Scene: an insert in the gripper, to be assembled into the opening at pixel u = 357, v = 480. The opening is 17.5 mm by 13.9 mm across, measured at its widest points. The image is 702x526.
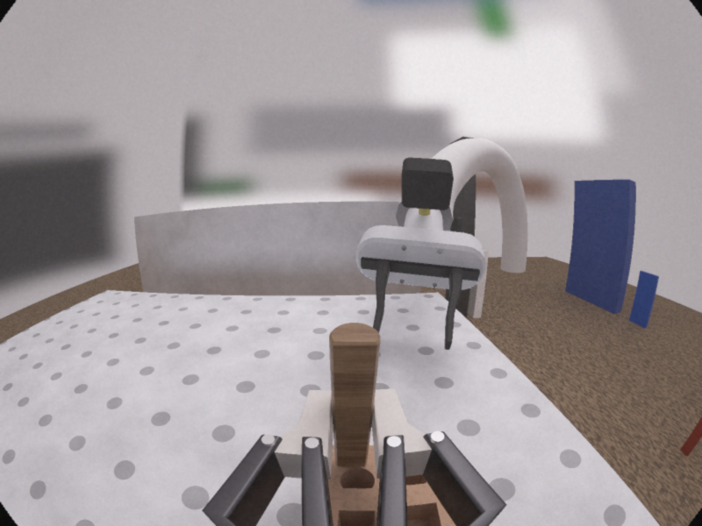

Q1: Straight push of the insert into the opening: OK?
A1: No. Swing the insert's upper end 8° away from the viewer, pivoting on its tip. Turn it 2° clockwise, as seen from its upper end. Shift the insert 3.2 mm to the right and 11.4 mm toward the viewer. Then push it straight in.
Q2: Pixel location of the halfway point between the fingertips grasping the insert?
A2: (352,405)
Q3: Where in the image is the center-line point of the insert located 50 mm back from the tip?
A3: (352,404)
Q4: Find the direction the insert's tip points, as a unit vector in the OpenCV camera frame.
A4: [-0.02, 0.94, 0.33]
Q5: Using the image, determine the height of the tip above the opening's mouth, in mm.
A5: 3.7 mm
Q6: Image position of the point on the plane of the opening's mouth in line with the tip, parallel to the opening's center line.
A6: (351,463)
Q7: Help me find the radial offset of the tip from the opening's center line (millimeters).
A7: 11.8 mm
